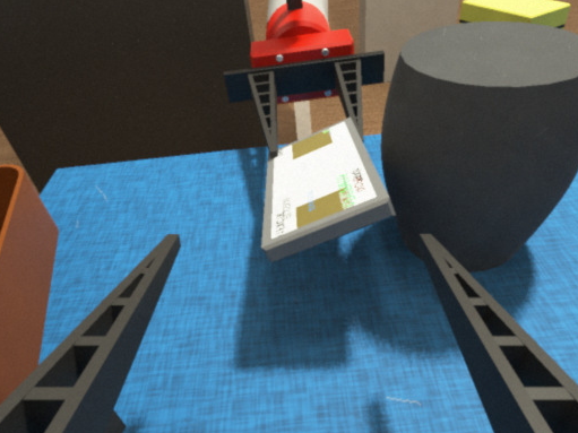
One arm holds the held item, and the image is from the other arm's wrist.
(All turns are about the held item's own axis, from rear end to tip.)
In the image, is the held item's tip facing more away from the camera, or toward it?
Toward
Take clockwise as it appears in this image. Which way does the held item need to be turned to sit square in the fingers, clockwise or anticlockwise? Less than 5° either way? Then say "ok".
Clockwise
